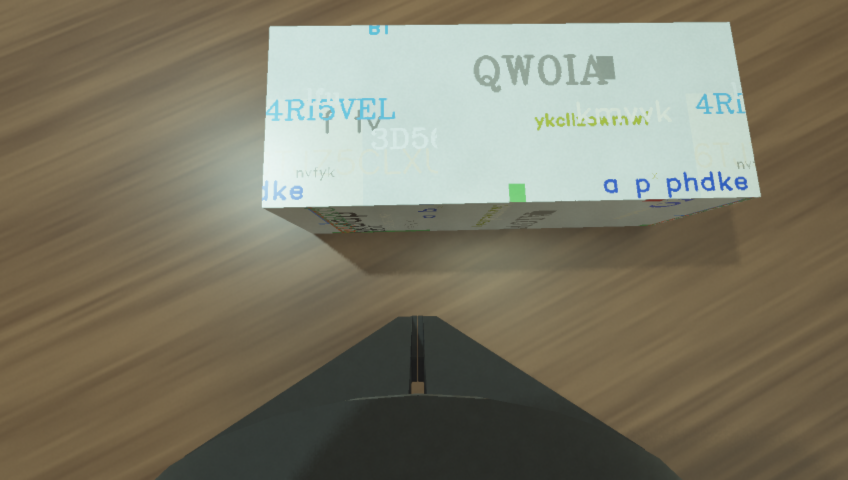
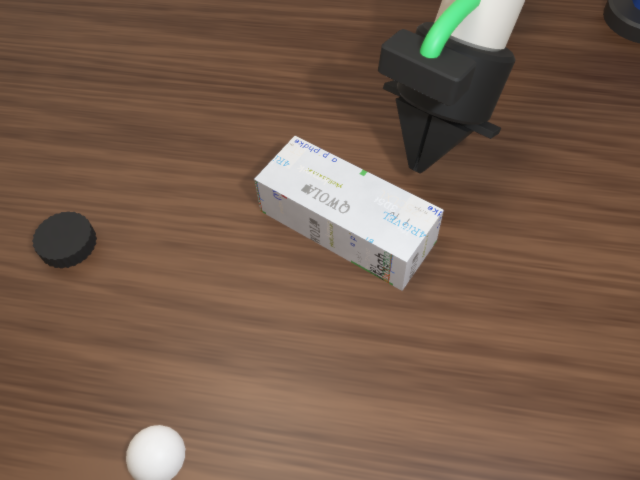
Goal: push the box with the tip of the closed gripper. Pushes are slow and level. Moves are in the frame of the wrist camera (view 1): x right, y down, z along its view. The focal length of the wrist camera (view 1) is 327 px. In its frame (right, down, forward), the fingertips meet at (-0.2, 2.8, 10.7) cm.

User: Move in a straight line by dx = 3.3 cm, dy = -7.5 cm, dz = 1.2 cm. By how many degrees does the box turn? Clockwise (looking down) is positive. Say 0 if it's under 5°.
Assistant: 0
